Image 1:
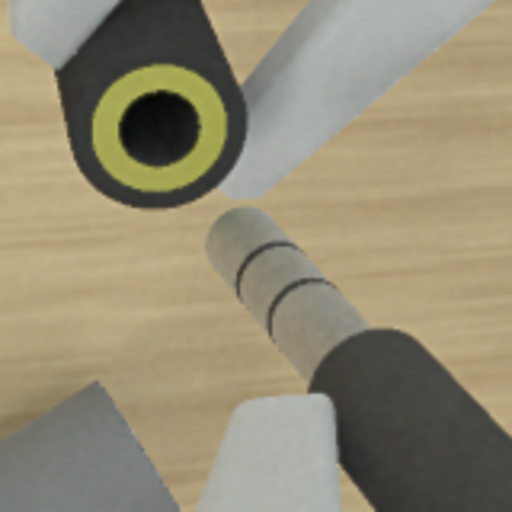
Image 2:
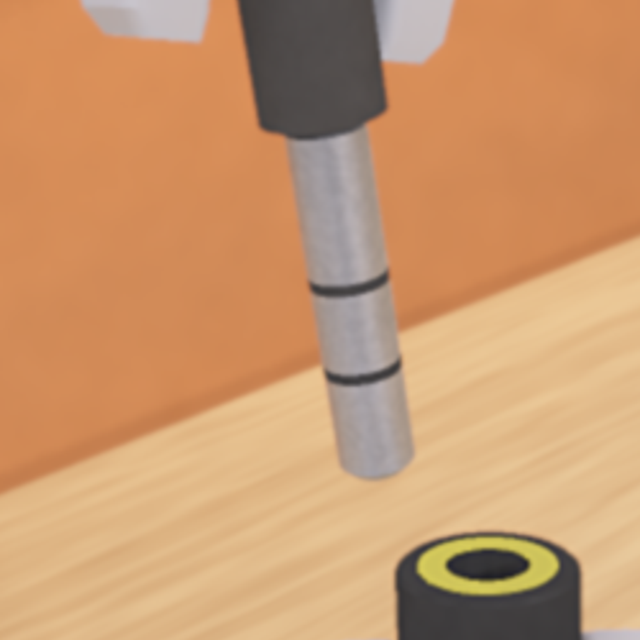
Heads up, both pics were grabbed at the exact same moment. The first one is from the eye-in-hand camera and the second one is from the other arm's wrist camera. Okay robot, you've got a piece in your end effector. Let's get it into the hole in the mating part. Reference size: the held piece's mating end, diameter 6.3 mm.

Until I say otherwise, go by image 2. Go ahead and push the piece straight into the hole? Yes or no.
No. Swing the piece's tail end 6° to the right and 8° further from the camera, pivoting on its tip. Move the piece 8.8 mm to the right and 1.2 mm nearer to the camera. Then slide it straight in.
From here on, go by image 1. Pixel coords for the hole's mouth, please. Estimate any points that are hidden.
(159, 128)
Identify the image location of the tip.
(238, 237)
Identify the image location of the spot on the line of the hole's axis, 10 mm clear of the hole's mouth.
(174, 173)
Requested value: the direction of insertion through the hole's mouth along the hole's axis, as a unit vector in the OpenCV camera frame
[-0.21, -0.32, 0.93]
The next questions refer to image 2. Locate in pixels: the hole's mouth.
(487, 565)
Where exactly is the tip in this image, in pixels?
(378, 468)
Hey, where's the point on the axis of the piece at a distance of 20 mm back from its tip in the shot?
(342, 240)
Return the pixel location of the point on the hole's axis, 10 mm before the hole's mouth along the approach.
(485, 450)
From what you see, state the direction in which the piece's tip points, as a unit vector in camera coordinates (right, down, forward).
[0.13, 0.91, 0.40]
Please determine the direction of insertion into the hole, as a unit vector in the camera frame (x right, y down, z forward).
[0.03, 0.96, 0.28]
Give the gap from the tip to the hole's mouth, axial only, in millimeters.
8.3 mm
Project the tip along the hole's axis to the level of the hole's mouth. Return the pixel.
(382, 561)
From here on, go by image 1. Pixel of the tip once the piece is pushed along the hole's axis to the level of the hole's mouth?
(223, 198)
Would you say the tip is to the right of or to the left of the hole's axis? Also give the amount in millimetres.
Right, 3.2 mm
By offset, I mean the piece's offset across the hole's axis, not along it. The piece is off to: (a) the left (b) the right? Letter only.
b
